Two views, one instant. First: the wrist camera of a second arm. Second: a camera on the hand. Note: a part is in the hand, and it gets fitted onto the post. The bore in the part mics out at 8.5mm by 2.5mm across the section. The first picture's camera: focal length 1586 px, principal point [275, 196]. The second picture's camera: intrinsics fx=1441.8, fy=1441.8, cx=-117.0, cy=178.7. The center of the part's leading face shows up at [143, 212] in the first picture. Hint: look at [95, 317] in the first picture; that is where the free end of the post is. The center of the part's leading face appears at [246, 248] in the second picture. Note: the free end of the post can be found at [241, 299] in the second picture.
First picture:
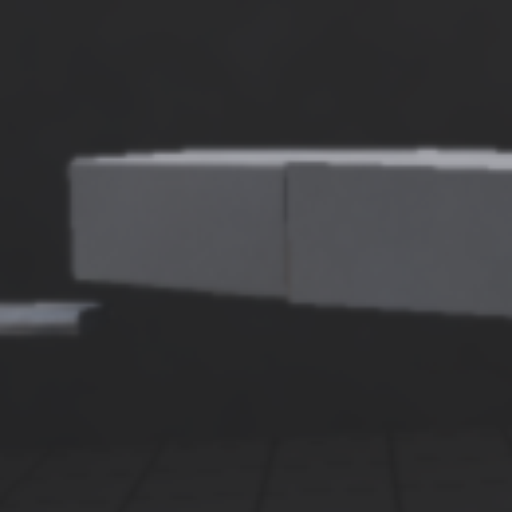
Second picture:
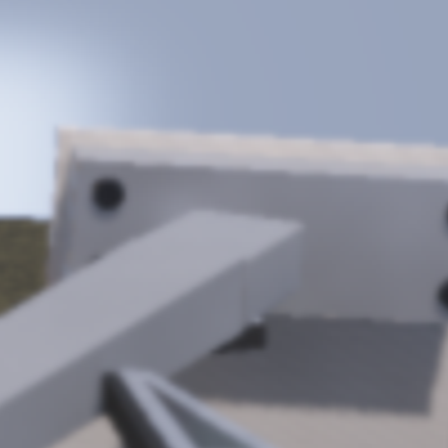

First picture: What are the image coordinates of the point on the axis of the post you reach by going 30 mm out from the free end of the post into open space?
[457, 308]
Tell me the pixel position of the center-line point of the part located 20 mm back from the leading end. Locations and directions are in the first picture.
[327, 221]
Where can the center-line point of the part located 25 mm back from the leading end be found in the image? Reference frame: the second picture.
[179, 289]
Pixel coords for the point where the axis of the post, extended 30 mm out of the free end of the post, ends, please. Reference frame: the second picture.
[282, 360]
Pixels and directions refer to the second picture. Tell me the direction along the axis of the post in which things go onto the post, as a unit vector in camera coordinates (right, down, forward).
[0.08, -0.16, 0.98]
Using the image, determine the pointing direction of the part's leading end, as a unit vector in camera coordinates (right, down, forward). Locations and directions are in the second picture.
[0.54, -0.16, 0.83]
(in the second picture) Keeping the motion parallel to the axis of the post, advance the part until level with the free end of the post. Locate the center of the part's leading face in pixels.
[240, 241]
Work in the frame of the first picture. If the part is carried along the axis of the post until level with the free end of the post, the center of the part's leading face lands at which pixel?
[86, 215]
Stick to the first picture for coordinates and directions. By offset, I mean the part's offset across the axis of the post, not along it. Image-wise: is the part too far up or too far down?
Too far up
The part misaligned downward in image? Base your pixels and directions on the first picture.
No
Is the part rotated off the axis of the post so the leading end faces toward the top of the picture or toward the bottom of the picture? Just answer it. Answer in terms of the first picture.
up
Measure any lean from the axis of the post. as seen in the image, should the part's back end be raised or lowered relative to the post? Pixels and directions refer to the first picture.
it should be raised.
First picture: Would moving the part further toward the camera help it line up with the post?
No
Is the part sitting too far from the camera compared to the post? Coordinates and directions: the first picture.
No
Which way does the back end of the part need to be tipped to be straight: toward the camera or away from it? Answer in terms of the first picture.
The back end needs to be tipped away from the camera.
